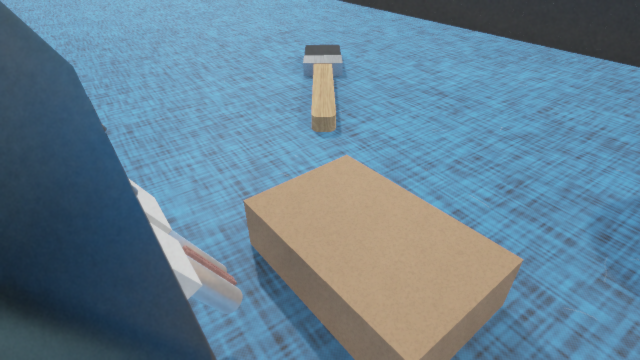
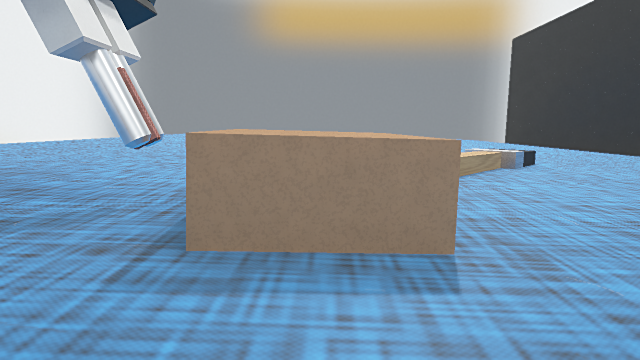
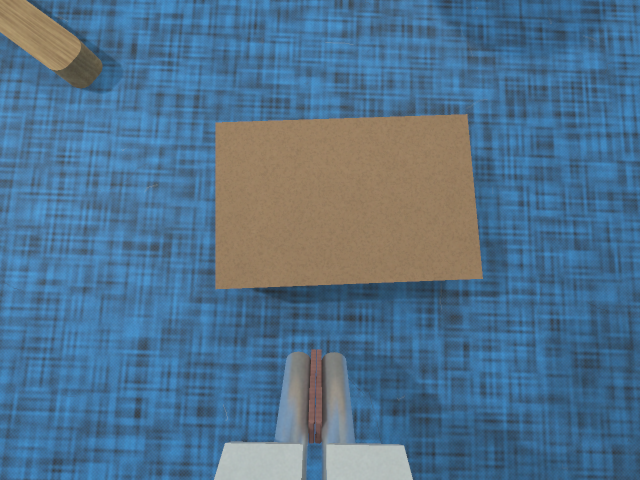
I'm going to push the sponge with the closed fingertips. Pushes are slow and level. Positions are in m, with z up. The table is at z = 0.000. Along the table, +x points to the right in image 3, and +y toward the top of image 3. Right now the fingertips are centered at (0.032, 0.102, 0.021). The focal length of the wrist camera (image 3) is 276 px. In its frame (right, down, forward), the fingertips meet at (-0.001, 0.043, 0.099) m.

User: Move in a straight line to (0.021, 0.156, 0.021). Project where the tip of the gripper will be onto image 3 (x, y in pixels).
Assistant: (286, 210)

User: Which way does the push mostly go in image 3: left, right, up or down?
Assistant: up

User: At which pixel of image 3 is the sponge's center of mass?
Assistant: (342, 206)

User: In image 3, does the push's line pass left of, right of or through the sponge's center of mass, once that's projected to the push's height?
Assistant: Left of it

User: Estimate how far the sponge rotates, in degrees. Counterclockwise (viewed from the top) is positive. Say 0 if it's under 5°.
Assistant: -25
